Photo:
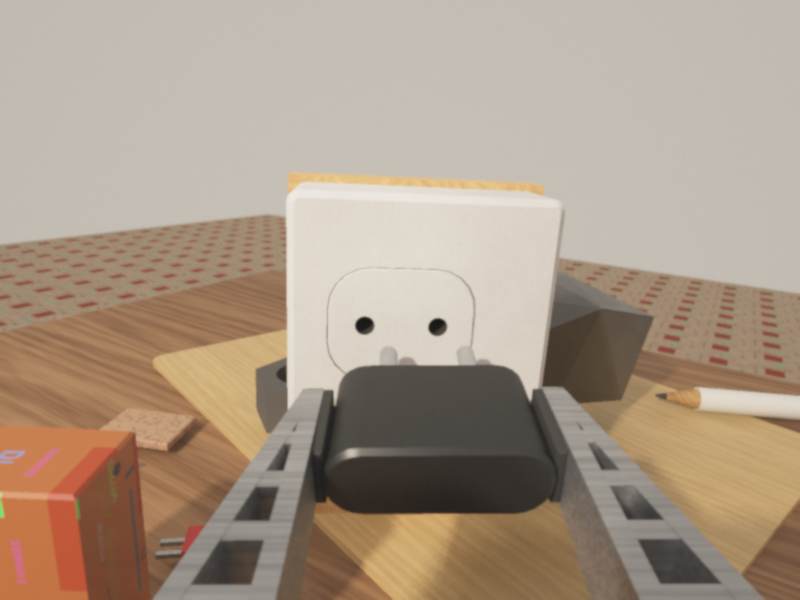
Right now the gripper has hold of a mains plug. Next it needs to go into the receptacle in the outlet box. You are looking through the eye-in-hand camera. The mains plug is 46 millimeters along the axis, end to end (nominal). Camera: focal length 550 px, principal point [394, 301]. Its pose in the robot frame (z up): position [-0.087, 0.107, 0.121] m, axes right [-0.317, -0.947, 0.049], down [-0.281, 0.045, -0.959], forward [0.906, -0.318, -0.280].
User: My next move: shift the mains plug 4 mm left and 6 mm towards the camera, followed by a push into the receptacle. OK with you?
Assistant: Not yet. Tilt the mains plug's rear end 7° right and 6° towards the camera, pivoting on its leading end. Roll it 4° clockwise, as seen from its rear end. Then make that move, and push it straight in.
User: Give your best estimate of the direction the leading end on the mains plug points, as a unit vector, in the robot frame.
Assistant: [0.94, -0.31, 0.15]
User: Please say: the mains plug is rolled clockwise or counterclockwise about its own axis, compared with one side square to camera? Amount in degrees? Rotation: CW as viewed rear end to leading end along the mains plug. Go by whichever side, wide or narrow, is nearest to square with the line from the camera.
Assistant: clockwise, 6°
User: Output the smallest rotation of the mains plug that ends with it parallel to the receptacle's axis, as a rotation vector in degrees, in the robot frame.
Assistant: [2, 8, 4]
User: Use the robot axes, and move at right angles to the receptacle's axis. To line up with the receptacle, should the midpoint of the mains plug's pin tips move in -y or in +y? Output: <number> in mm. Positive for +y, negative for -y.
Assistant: 6
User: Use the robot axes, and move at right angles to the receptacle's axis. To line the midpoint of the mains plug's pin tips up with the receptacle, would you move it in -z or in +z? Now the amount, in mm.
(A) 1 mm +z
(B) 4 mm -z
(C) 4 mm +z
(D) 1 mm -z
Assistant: C
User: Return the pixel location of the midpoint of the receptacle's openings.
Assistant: [401, 326]
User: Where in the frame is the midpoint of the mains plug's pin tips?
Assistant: [426, 352]
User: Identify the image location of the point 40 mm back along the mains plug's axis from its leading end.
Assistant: [437, 462]
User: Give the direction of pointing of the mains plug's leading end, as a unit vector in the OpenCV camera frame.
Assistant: [0.00, -0.42, 0.91]
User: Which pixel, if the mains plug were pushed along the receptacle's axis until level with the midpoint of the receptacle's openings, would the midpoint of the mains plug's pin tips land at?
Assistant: [422, 341]
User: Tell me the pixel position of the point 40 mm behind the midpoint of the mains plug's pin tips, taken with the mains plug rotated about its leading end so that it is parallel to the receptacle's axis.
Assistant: [457, 435]
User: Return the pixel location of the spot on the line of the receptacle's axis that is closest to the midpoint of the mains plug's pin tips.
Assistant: [404, 336]
